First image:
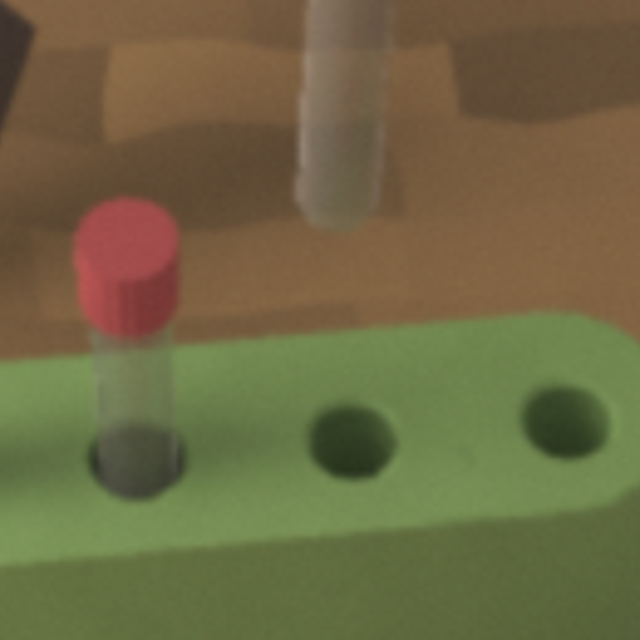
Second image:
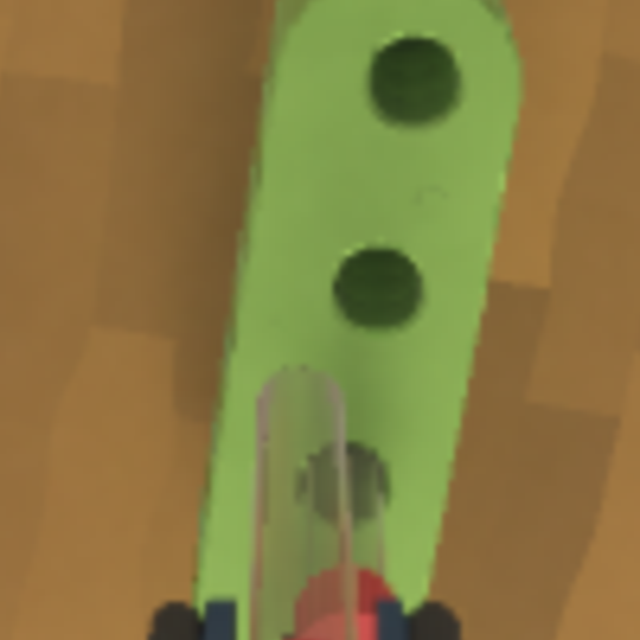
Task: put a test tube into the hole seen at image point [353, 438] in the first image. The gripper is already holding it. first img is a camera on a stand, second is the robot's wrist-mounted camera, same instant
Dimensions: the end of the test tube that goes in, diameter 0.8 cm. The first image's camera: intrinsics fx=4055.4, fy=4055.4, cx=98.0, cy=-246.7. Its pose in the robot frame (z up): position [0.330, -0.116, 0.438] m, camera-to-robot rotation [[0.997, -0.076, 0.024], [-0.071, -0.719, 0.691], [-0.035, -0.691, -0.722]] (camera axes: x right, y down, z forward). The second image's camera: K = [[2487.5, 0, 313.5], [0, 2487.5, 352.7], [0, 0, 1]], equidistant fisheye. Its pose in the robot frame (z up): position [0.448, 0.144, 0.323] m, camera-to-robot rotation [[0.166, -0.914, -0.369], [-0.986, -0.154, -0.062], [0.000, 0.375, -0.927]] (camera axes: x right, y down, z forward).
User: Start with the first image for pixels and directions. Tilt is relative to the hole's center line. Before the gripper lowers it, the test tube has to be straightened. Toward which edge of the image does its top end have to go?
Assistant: Left
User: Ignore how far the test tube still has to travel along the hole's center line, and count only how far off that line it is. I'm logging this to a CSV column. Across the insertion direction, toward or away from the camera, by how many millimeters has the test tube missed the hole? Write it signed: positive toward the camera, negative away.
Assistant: -7.6
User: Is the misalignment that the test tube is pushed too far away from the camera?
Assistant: Yes
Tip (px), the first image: [337, 202]
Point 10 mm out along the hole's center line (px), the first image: [354, 383]
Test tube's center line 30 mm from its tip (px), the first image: [351, 8]
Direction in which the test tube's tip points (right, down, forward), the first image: [0.00, 0.69, 0.72]
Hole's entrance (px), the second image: [378, 290]
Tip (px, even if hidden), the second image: [300, 403]
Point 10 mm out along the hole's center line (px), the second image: [380, 325]
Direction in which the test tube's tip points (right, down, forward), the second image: [-0.01, -0.34, 0.94]
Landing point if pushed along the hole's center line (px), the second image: [301, 287]
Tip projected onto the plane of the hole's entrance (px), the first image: [335, 377]
